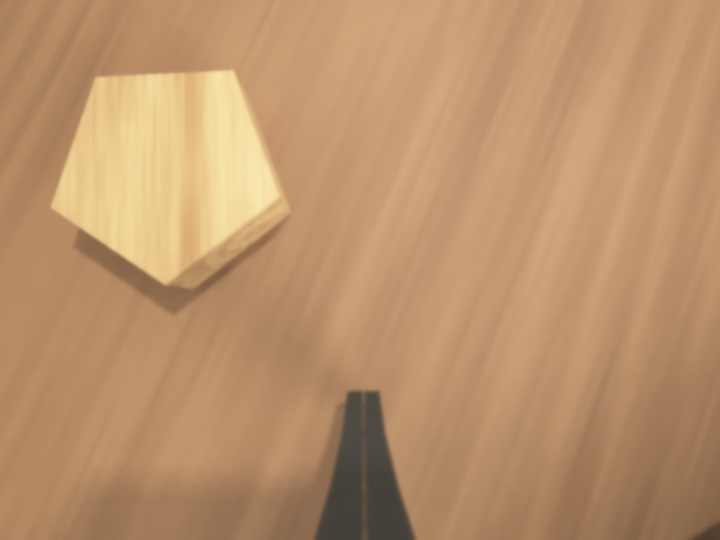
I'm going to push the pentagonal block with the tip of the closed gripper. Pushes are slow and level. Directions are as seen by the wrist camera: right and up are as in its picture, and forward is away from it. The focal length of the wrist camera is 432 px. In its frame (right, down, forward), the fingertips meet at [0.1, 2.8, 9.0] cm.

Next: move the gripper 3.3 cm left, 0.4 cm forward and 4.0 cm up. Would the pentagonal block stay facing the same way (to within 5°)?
Yes
